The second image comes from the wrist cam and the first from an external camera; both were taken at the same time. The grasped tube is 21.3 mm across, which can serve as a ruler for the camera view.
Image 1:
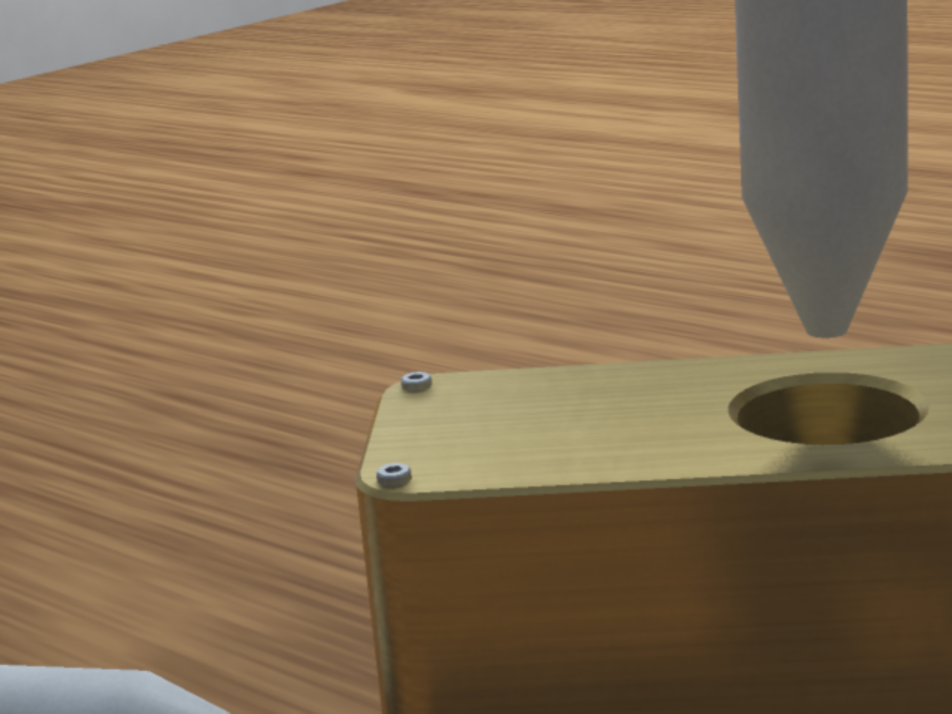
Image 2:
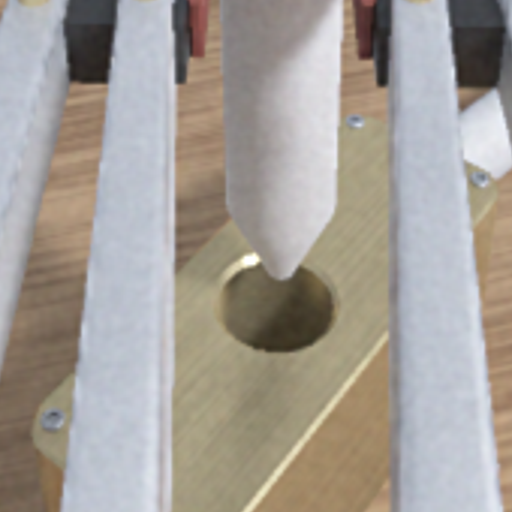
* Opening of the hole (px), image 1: (827, 406)
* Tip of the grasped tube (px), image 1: (826, 331)
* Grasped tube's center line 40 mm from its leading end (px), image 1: (820, 31)
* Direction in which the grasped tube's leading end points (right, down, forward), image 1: [0.08, 0.94, 0.33]
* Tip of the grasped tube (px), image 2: (280, 269)
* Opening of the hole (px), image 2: (275, 300)
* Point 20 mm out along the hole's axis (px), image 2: (275, 231)
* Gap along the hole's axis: 1.03 cm
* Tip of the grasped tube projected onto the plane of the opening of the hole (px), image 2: (280, 304)
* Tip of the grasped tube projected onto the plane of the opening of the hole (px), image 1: (828, 403)
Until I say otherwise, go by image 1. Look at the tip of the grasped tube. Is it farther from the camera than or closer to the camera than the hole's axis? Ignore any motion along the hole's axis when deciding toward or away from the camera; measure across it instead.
Farther
